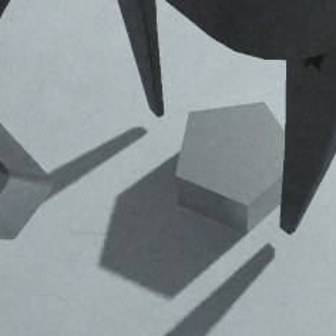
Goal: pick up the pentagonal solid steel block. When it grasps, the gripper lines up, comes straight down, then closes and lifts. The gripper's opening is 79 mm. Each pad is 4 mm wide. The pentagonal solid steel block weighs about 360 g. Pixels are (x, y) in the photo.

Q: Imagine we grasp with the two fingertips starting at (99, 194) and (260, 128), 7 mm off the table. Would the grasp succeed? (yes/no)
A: no
